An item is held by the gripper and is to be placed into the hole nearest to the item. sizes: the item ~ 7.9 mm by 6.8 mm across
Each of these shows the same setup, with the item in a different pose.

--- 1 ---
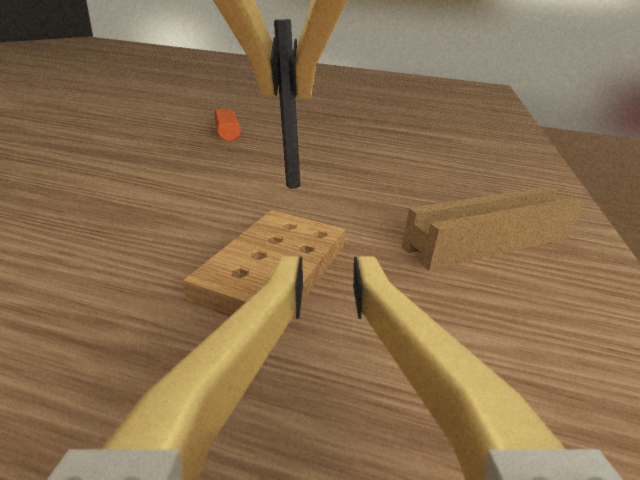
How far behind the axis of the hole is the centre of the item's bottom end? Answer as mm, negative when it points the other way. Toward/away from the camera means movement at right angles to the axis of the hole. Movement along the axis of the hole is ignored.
3.4
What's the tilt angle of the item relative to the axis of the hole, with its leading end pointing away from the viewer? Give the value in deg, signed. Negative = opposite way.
-2.4

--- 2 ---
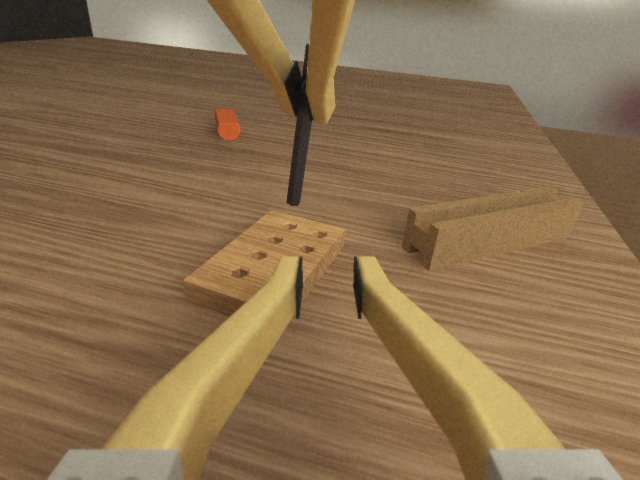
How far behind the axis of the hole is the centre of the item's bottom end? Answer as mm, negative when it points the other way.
0.4
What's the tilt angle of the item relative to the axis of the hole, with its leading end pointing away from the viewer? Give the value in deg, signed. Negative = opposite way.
2.7

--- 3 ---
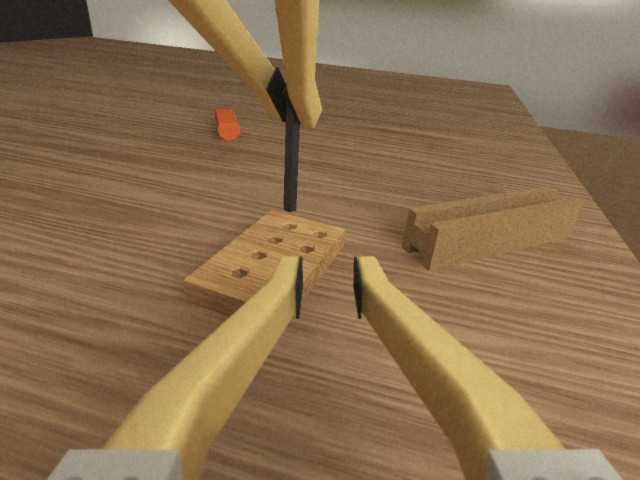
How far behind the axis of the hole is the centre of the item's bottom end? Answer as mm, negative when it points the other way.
0.0
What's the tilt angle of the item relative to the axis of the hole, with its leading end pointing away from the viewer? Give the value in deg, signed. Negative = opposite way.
0.0

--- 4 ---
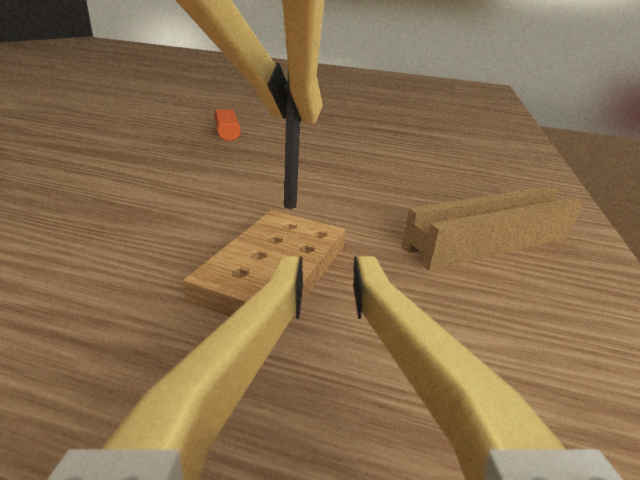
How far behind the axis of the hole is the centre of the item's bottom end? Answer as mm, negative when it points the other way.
0.0
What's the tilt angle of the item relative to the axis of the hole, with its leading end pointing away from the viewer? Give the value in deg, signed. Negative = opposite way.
0.0

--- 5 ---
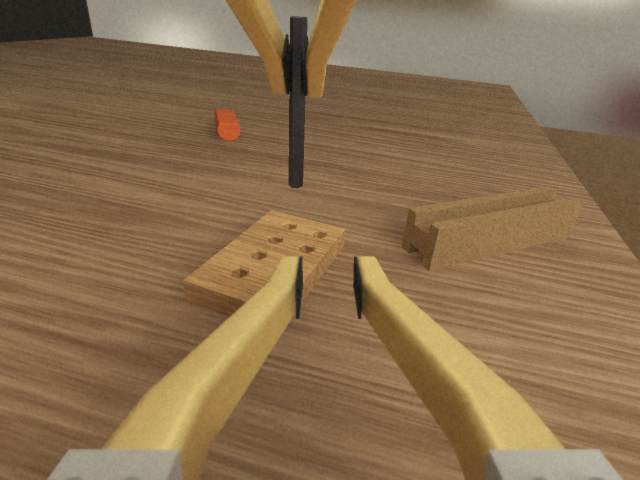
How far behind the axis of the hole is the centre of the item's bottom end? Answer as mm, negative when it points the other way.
1.3
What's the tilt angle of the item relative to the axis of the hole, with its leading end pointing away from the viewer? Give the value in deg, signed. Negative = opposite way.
-0.5

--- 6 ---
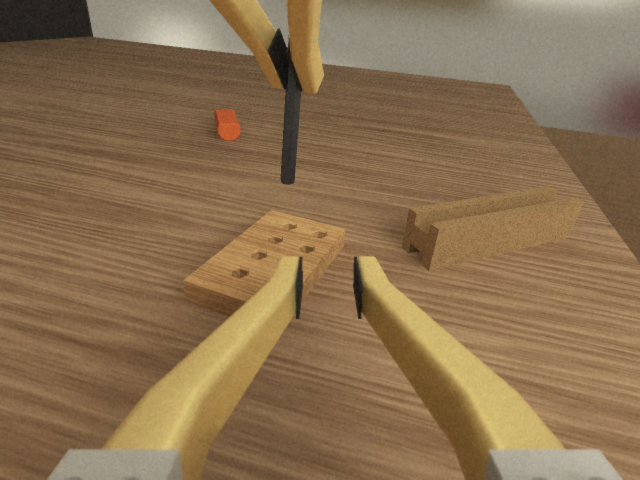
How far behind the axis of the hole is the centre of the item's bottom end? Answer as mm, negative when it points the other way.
0.8
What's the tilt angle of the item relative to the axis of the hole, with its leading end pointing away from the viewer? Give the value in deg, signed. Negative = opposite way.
-1.9

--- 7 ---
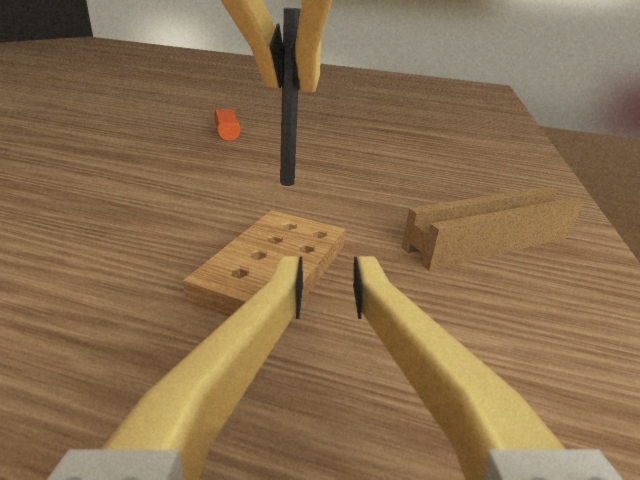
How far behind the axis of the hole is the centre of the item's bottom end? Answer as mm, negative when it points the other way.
-3.7
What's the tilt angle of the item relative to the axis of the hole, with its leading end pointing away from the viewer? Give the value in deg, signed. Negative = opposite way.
0.0
